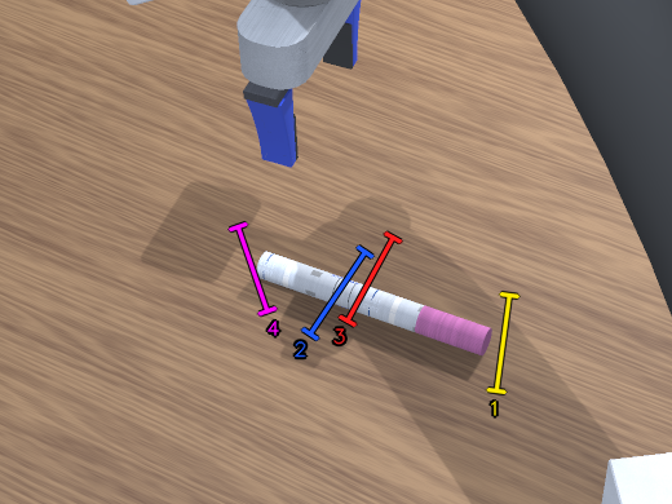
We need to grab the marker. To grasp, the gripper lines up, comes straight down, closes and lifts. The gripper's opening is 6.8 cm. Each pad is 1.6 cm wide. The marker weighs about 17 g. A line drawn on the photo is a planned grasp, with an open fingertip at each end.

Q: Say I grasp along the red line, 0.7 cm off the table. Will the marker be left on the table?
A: No.
